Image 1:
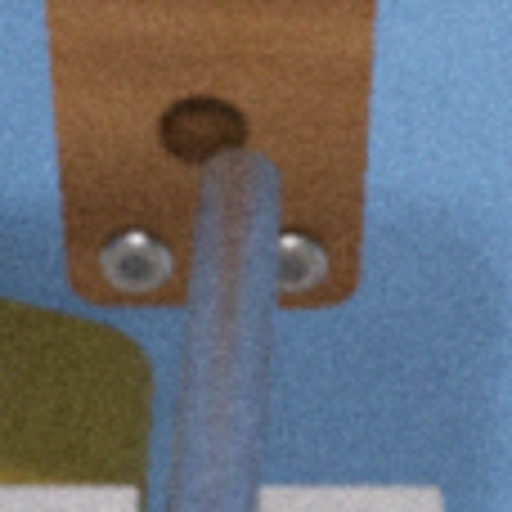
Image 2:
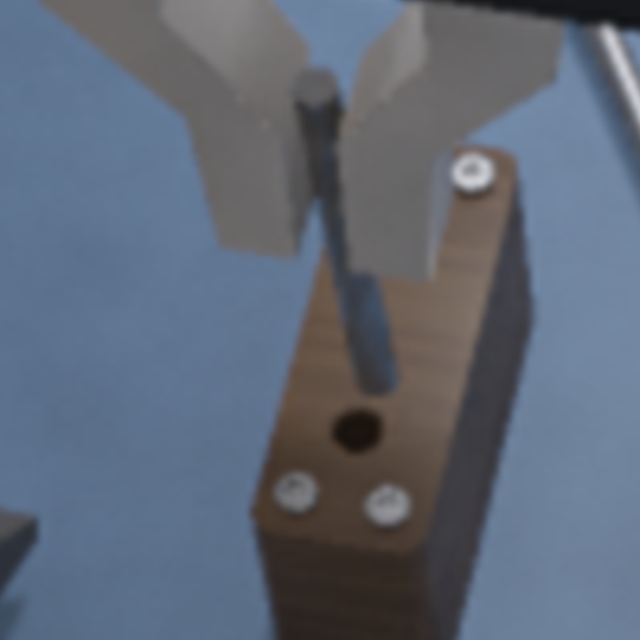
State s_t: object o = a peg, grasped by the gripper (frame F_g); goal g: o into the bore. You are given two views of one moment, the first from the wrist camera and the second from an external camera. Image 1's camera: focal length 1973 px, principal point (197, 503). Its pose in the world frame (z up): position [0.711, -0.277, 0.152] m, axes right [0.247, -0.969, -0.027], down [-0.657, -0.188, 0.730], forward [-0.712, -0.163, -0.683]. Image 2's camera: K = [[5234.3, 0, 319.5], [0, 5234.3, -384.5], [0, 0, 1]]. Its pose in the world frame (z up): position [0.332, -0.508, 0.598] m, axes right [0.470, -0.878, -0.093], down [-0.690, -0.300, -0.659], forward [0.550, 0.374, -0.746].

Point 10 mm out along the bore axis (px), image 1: (198, 223)

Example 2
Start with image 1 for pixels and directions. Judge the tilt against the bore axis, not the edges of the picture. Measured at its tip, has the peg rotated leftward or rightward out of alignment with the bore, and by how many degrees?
Rightward, 2.0°

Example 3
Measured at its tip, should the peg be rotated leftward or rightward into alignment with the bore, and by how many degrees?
Leftward, 2.0°
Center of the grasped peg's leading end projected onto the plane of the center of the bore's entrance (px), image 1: (241, 107)
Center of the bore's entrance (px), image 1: (202, 135)
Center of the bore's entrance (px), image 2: (357, 429)
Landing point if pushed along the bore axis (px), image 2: (383, 416)
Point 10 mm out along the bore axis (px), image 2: (350, 386)
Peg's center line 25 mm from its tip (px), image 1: (220, 441)
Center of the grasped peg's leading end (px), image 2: (377, 379)
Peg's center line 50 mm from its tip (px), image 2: (327, 144)
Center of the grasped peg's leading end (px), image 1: (240, 183)

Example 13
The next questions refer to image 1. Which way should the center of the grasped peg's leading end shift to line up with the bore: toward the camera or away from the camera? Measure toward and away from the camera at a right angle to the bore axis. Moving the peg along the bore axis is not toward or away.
Away

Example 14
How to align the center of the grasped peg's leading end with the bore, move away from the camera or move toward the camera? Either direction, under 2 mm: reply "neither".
Away
